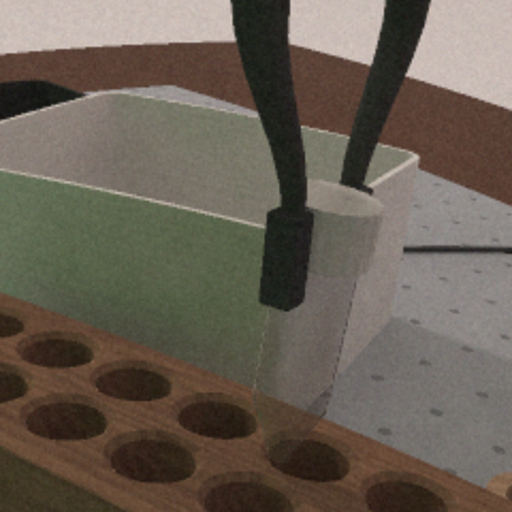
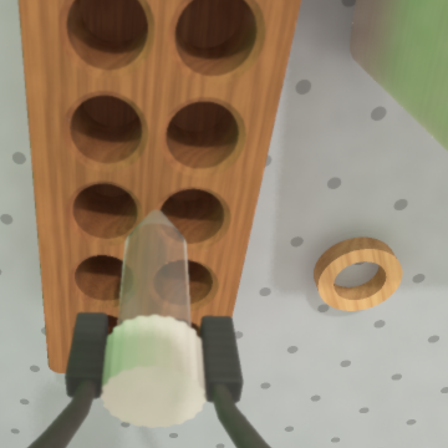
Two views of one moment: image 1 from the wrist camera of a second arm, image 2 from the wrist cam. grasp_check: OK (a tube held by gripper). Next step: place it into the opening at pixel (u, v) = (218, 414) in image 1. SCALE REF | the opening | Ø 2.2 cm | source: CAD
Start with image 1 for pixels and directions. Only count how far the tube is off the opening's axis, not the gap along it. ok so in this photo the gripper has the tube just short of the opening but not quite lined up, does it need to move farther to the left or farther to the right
farther to the left
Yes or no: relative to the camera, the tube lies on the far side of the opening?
No
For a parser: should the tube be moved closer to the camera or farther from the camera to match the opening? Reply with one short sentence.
It should be moved farther from the camera.
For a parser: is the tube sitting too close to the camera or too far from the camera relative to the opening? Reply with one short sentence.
It is too close to the camera.
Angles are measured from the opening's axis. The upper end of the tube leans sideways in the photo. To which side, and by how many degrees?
Right, 3°
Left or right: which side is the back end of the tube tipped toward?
Right
